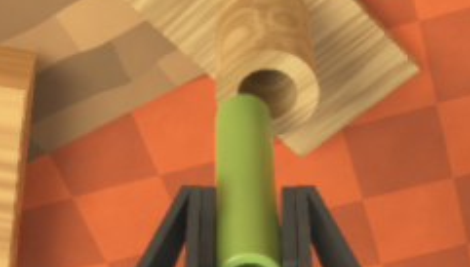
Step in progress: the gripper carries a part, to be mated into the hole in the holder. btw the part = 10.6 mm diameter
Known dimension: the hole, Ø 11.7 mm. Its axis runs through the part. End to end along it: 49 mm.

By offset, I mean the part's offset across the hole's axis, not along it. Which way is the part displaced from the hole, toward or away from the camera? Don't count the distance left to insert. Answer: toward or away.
away
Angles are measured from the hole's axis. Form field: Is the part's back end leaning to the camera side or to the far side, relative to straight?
The back end leans 3.1° to the camera side.
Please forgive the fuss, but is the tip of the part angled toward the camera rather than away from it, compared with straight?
No
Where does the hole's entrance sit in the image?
[267, 94]
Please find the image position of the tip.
[243, 118]
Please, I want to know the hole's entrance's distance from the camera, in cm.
20.3 cm
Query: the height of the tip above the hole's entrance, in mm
1.8 mm
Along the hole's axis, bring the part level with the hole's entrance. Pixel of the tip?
[243, 112]
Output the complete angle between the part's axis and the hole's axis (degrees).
3.1 deg
